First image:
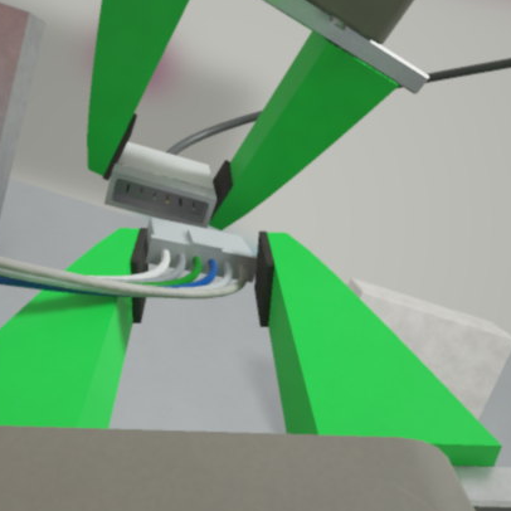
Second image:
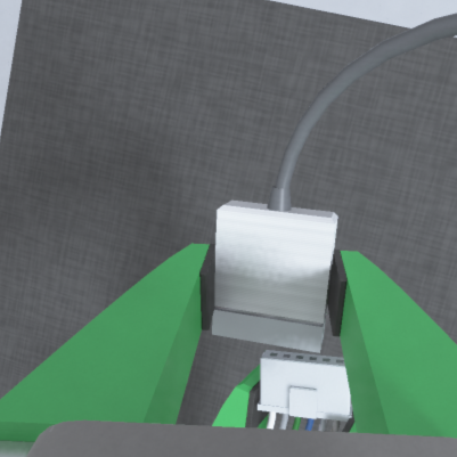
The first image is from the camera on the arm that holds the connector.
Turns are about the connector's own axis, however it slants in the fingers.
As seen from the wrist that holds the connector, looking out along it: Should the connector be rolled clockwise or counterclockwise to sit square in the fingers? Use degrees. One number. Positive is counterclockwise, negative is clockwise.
14.1
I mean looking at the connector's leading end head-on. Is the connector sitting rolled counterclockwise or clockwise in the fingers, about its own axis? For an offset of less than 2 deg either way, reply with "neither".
Counterclockwise
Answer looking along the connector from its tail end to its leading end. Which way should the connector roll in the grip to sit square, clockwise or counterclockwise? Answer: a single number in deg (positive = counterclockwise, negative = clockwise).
14.1
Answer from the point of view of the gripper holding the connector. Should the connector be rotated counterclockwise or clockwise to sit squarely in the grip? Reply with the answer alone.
Counterclockwise
